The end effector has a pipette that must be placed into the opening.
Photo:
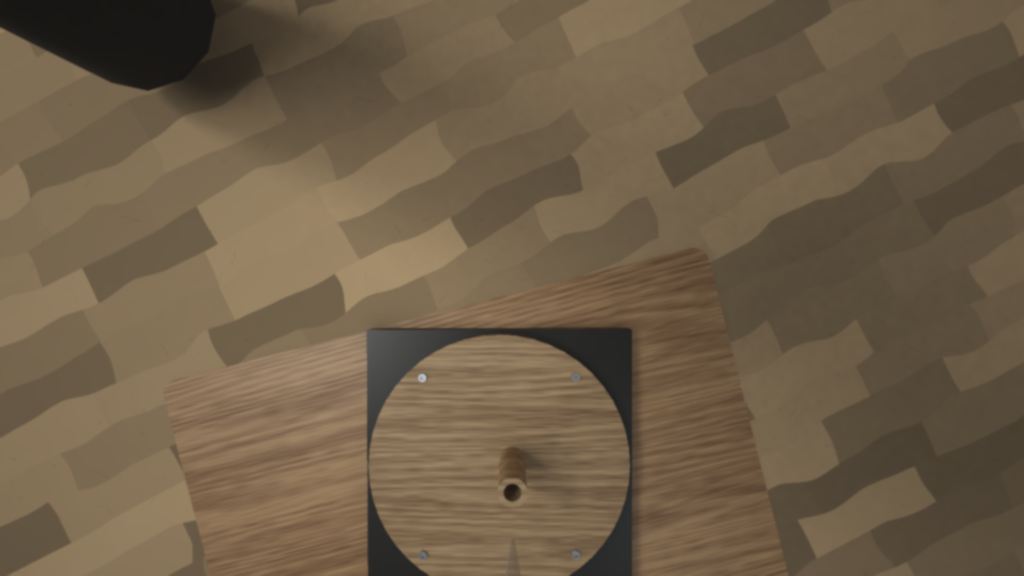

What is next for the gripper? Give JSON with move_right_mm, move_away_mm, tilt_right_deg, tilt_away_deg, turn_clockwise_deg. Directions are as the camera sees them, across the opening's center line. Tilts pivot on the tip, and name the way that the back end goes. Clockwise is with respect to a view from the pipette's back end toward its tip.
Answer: {"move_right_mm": 0.0, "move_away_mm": 0.0, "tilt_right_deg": 0, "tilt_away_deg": 0, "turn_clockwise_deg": 0}
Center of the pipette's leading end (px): (512, 540)
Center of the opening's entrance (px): (512, 492)
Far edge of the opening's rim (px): (512, 501)
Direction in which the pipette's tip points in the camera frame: [0.00, -0.01, 1.00]
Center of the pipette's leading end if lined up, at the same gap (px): (512, 540)
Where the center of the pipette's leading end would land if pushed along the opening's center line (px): (512, 492)
